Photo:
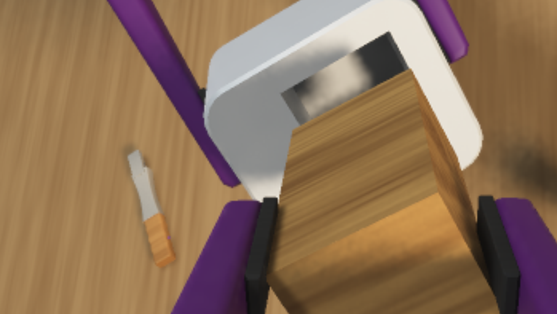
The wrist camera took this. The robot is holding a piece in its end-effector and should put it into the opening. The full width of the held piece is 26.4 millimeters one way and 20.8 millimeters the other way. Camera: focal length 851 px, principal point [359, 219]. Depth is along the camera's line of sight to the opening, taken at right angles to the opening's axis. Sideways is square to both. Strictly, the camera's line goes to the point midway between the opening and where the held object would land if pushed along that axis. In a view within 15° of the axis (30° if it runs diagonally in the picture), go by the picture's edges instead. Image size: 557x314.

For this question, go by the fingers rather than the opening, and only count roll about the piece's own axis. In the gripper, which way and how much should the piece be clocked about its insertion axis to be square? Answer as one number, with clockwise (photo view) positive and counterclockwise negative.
28°

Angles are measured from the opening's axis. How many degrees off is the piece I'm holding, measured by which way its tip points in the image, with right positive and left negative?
7°

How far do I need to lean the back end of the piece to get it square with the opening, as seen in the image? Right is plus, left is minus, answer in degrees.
7°
